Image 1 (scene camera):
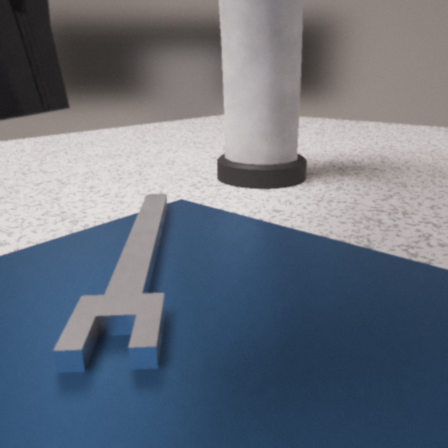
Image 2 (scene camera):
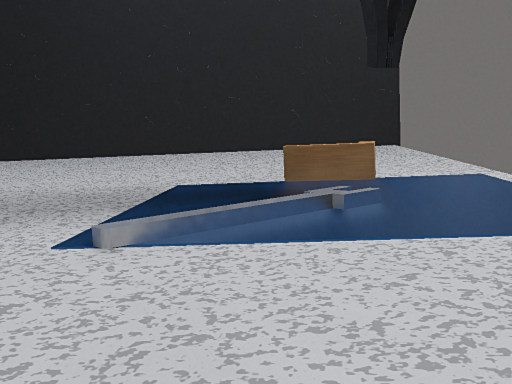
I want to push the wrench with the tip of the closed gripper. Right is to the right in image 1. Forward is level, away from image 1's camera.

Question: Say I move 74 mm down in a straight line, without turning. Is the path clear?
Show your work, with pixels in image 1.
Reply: Path of the gripper's tip: (26, 115) to (70, 371)
Height above the table: 91 mm to 17 mm
Nothing is in the way.
Answer: Yes
